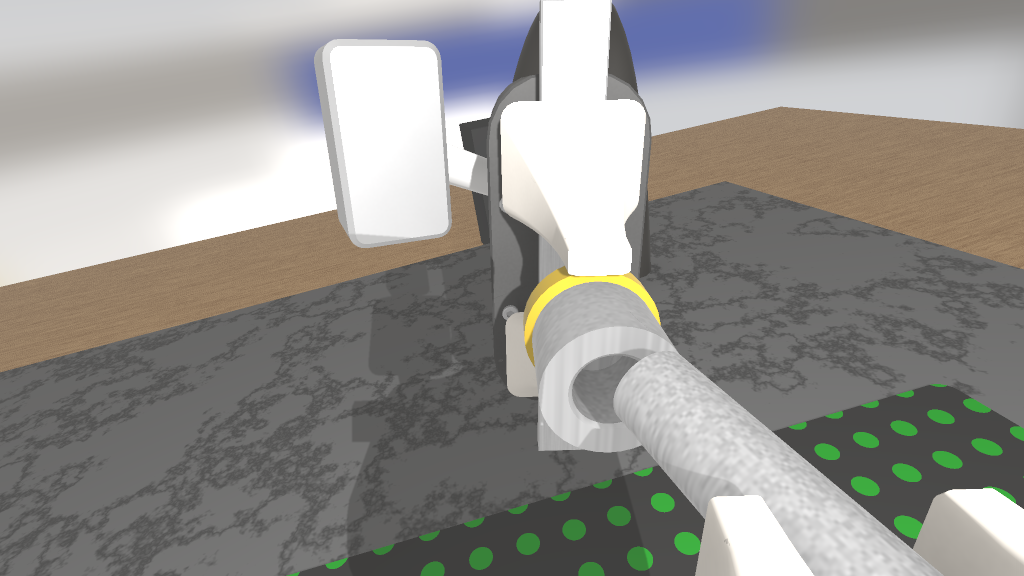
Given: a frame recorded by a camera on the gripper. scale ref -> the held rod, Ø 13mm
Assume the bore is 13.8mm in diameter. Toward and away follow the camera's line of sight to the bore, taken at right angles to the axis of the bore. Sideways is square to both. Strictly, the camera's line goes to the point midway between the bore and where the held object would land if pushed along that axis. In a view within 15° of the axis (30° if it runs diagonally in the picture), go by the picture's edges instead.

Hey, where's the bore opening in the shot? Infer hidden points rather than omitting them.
(613, 393)
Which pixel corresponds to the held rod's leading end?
(651, 388)
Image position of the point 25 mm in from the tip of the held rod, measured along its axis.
(793, 530)
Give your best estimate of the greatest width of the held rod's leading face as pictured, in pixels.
88 px
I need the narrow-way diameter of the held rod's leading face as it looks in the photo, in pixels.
54 px
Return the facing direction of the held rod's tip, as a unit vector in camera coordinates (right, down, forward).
[-0.38, -0.44, 0.82]
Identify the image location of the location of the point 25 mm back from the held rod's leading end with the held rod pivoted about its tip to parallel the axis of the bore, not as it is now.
(720, 529)
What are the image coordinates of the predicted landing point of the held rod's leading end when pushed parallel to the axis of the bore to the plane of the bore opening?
(637, 359)
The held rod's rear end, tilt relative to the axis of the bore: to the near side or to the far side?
far side
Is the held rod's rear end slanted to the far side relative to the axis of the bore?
yes
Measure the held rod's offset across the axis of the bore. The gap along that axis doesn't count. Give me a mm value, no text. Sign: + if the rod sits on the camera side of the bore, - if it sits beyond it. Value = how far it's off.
4.5
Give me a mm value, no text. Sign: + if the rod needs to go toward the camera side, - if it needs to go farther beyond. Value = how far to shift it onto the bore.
-4.5
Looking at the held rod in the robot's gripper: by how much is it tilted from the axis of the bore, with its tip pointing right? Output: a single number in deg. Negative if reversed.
-17
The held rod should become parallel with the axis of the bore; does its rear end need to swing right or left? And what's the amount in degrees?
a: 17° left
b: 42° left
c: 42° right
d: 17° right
a
